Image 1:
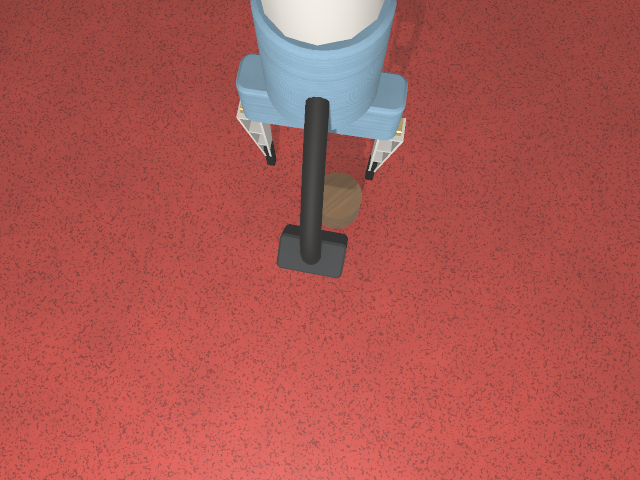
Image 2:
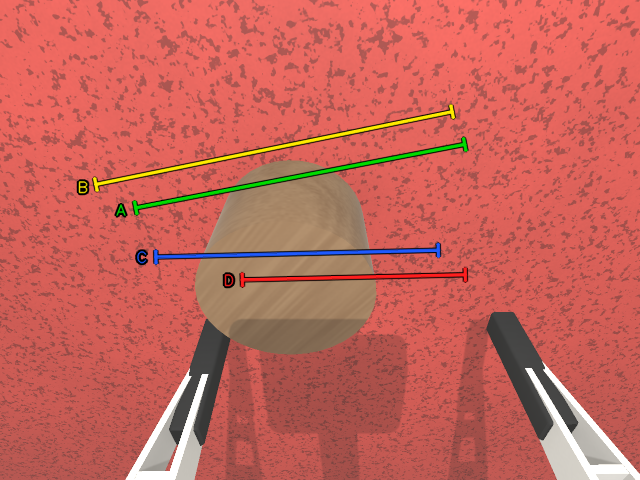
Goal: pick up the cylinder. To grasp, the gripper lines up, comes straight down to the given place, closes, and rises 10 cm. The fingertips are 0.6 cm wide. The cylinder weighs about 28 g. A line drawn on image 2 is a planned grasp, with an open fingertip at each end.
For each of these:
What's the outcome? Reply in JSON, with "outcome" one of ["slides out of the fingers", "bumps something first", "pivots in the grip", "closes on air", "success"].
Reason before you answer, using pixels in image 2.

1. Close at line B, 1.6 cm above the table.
Open fingertips: (95, 184) and (452, 111)
Way in: clear.
Between the pads: nothing. They close 0.7 cm to the side of it.
Answer: {"outcome": "closes on air"}
